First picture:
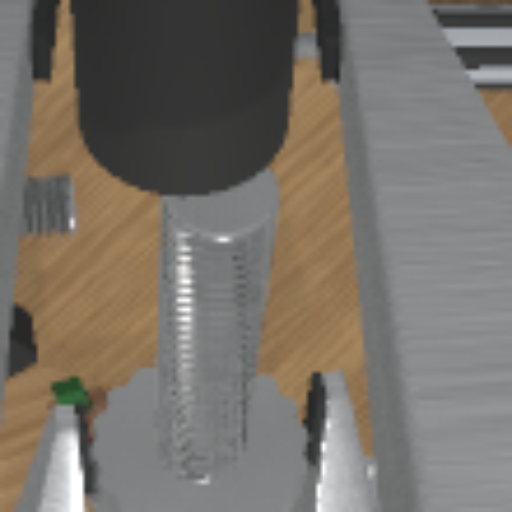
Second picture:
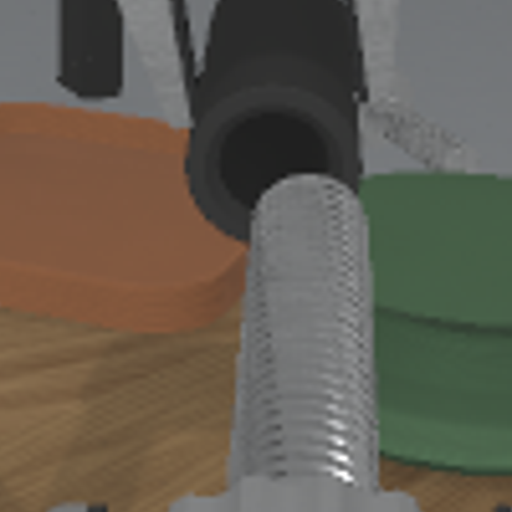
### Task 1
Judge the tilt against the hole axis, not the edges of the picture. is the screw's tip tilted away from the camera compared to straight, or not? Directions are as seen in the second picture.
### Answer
no

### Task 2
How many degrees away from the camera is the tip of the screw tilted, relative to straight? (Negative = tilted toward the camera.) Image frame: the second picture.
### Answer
-2°

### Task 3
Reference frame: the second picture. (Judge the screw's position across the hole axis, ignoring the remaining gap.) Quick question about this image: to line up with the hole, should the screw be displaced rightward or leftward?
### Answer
It should be displaced leftward.

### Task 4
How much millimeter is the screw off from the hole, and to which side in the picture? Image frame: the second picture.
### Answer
5.2 mm to the right
